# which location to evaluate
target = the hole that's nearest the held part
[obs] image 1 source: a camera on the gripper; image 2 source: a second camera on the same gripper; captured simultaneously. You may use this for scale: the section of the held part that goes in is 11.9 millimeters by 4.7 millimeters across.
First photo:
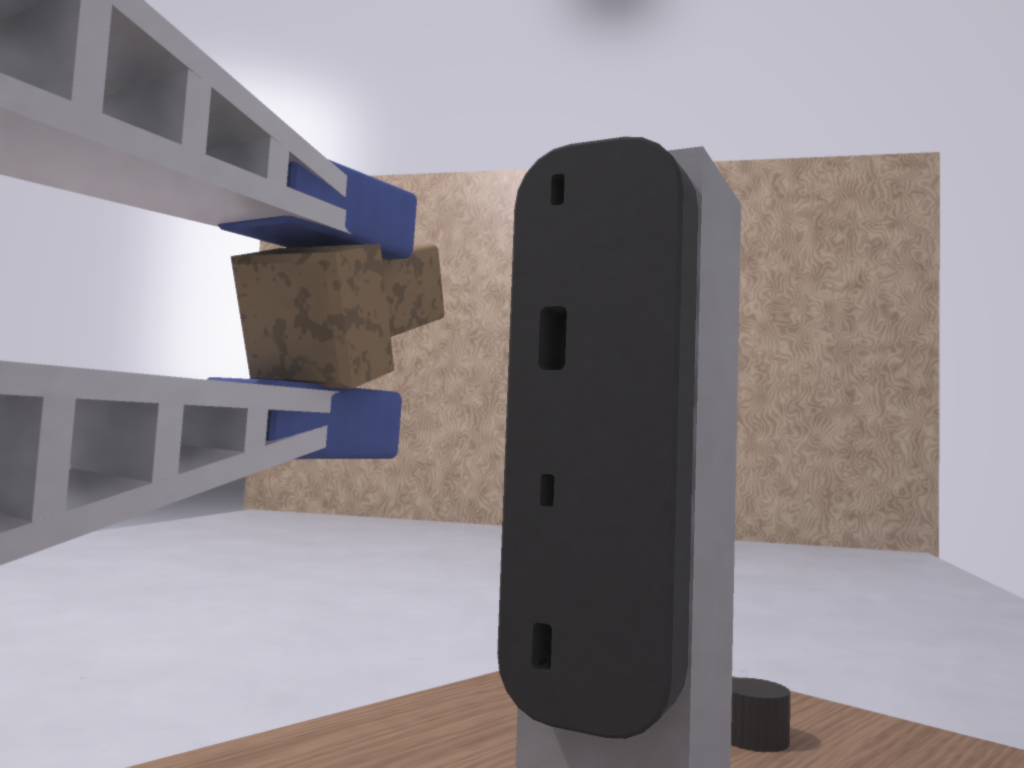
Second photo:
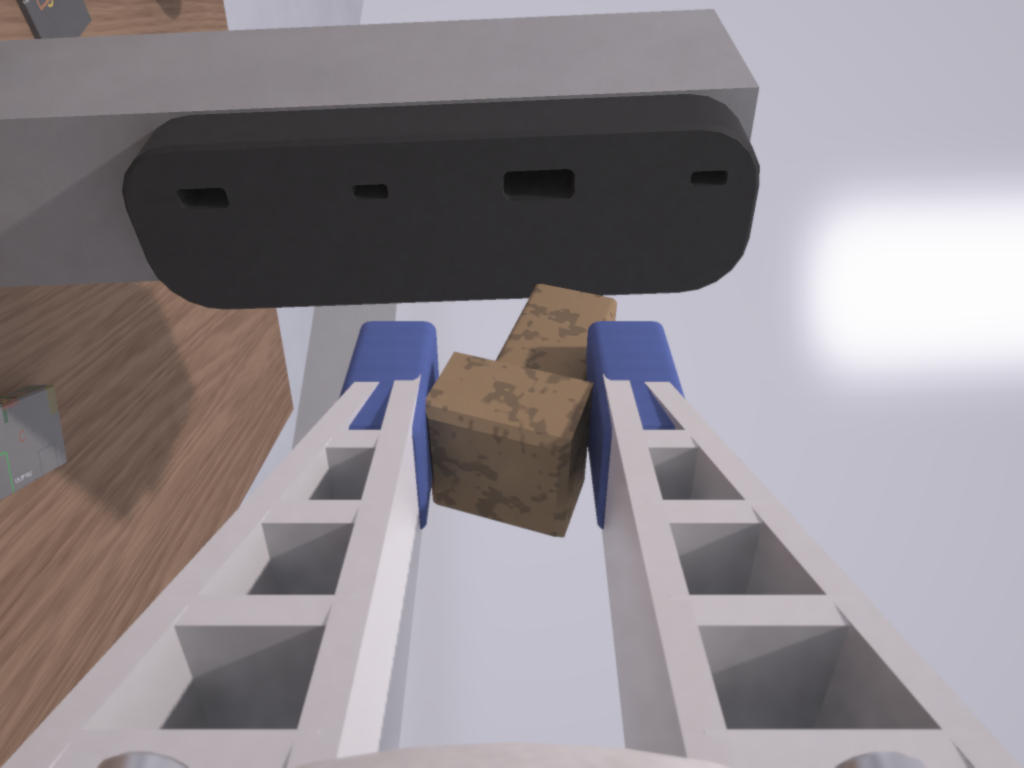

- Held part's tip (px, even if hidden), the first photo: x=431, y=281
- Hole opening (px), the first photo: x=552, y=338
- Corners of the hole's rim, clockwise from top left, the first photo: x=540, y=306, x=567, y=305, x=565, y=370, x=537, y=370
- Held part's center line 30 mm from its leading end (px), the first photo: x=311, y=315
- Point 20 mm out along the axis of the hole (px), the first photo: x=509, y=324
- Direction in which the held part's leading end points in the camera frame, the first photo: [0.43, -0.26, 0.86]
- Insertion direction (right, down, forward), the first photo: [0.44, 0.08, 0.90]
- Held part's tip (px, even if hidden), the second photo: x=576, y=301
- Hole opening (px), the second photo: x=538, y=185
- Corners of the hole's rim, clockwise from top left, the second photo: x=502, y=171, x=575, y=168, x=574, y=198, x=503, y=201
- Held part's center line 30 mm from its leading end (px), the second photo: x=507, y=448
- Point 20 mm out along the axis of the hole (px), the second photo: x=542, y=245
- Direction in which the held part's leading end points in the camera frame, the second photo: [0.32, -0.64, 0.69]
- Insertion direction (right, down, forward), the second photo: [-0.01, -0.68, 0.74]
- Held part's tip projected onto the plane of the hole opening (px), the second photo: x=561, y=164
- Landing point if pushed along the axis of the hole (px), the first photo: x=535, y=319
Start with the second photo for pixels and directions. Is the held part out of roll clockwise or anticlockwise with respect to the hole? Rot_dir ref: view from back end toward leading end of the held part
Clockwise
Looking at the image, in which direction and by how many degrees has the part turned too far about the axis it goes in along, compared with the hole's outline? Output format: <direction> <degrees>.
clockwise 2.3
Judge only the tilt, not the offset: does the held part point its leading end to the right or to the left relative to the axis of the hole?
Right
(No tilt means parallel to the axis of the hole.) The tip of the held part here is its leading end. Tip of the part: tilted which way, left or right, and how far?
19.2° to the right
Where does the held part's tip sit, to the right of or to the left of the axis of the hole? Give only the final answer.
Right
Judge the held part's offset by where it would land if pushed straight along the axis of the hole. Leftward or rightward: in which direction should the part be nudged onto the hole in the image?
Leftward
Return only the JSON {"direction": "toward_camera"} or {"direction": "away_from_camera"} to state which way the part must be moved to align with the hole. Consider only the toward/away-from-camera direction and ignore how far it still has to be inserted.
{"direction": "away_from_camera"}
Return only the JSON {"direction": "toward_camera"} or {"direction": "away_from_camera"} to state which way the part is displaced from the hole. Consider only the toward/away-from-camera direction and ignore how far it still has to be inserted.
{"direction": "toward_camera"}
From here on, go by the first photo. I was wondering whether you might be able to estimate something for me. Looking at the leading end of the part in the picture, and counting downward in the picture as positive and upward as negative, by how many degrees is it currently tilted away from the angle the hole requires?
-18.4°
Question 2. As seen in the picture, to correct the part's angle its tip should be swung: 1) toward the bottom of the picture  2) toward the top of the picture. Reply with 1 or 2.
1
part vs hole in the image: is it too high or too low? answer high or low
high
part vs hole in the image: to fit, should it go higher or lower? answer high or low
low
